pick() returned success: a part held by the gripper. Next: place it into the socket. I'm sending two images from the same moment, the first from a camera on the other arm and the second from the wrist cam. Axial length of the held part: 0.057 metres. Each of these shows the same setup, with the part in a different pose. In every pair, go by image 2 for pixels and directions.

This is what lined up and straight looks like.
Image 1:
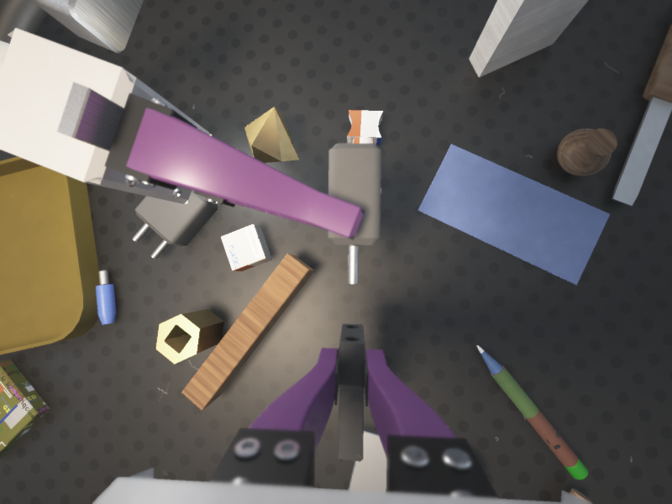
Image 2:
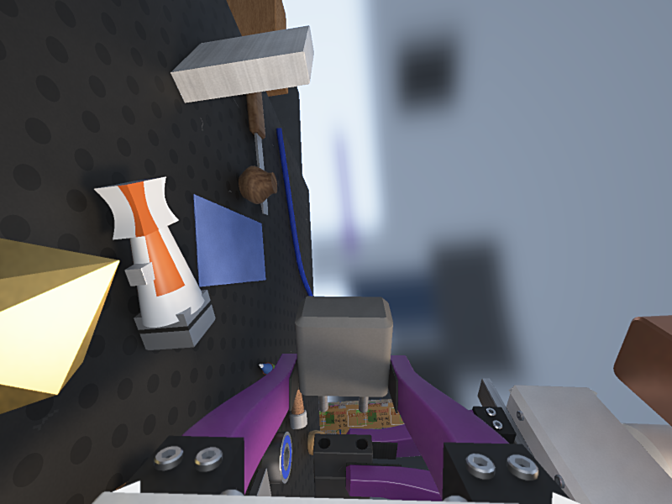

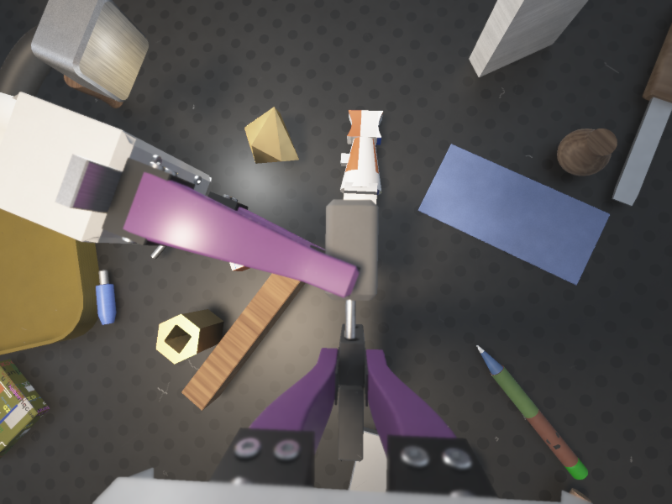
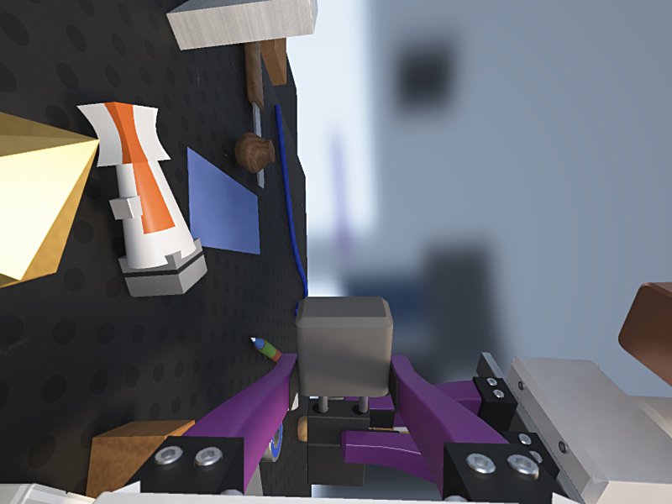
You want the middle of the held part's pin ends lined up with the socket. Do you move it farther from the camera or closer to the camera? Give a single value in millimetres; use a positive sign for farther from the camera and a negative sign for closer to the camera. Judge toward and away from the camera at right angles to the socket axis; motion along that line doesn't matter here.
+1.0
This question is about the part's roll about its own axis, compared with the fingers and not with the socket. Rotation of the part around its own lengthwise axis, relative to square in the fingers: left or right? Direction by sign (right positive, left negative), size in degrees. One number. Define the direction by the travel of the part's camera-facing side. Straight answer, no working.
+1
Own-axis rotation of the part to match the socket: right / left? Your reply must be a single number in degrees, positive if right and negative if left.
-1
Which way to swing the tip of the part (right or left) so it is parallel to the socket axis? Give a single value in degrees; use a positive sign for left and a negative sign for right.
+2
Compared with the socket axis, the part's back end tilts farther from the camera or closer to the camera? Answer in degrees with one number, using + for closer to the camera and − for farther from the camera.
0
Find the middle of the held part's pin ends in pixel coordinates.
[343, 409]
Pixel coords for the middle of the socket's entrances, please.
[338, 408]

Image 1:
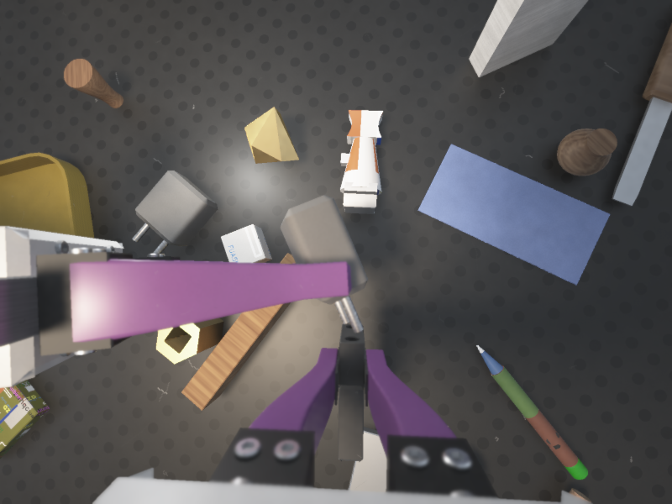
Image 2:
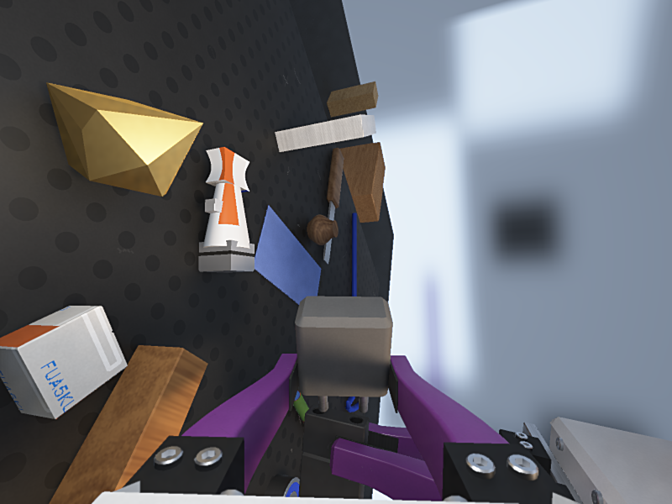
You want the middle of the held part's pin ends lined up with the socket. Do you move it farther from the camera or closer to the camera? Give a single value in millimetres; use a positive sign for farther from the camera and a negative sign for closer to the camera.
+0.5
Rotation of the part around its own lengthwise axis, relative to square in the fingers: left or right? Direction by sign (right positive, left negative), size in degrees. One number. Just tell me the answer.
0
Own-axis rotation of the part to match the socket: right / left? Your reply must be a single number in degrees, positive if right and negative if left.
-17
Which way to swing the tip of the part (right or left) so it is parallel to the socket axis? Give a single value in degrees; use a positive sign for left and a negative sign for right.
+3
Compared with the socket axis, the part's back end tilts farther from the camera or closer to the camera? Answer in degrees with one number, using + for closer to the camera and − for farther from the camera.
+24
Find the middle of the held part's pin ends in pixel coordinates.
[343, 409]
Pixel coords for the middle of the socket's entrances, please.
[337, 415]

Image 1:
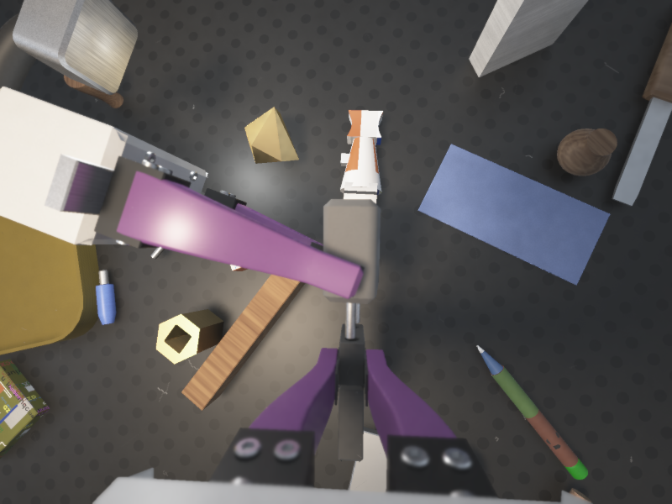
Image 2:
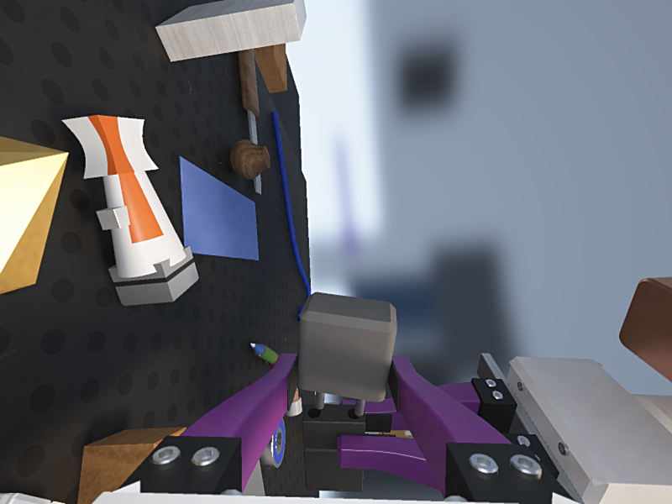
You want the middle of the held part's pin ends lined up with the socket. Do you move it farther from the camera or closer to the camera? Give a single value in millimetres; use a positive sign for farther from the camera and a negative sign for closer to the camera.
-0.2
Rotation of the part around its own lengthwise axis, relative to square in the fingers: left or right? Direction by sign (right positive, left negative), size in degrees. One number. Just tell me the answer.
-6
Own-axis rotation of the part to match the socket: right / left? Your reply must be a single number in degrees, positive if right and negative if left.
+6
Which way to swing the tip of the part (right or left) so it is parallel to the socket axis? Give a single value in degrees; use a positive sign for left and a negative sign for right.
-5
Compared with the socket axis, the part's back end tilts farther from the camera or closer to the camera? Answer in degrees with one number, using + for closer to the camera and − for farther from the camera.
0
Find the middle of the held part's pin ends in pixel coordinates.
[338, 409]
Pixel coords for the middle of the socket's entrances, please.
[334, 412]

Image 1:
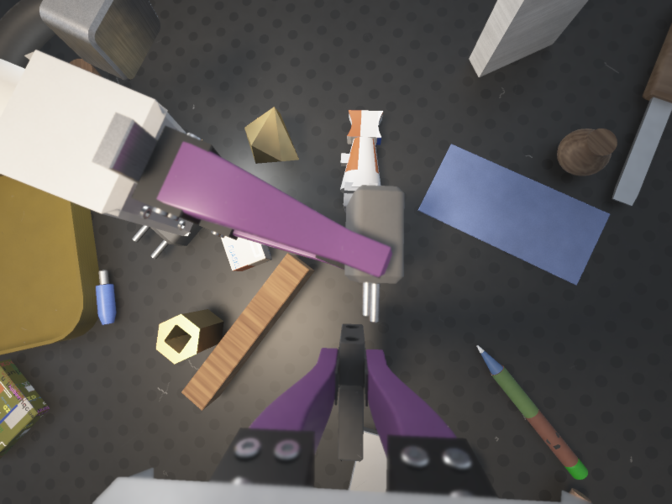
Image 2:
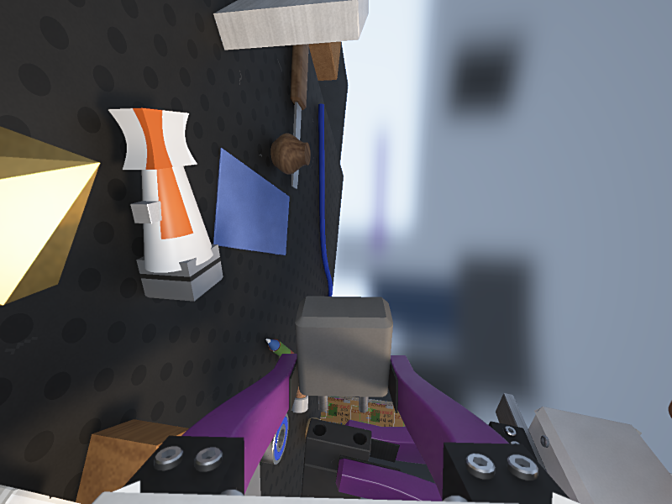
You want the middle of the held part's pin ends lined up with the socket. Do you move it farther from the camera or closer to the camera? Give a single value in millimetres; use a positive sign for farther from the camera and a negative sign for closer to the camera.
-8.0
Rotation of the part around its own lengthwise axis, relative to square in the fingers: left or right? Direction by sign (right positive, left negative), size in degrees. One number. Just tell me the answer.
0
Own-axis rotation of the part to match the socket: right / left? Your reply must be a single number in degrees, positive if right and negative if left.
-8
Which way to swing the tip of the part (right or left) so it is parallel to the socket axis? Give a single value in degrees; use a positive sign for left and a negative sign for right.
+6
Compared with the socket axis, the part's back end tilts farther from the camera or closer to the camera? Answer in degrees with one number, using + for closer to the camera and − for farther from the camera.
0
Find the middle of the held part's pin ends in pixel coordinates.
[343, 409]
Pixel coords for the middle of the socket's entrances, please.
[339, 433]

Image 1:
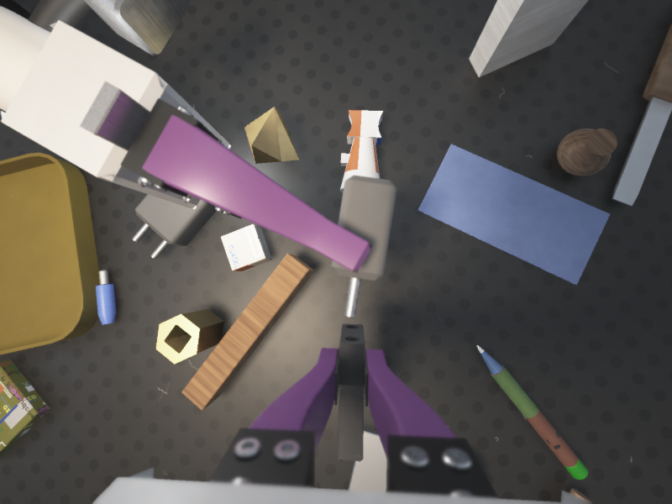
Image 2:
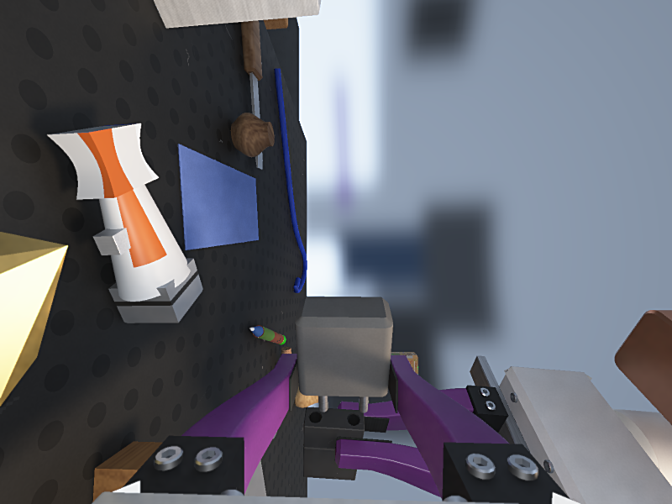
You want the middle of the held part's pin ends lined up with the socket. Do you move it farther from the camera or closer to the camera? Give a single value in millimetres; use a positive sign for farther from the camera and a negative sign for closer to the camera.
+1.0
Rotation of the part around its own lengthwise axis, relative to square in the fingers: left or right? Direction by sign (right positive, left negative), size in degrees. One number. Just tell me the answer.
0
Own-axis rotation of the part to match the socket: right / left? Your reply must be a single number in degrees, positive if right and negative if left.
0
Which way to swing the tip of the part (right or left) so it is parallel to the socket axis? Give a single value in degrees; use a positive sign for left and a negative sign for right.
+4
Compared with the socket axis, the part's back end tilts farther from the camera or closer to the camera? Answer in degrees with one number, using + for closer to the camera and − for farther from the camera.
-8
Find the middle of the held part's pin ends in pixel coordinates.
[343, 409]
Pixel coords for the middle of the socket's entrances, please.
[334, 418]
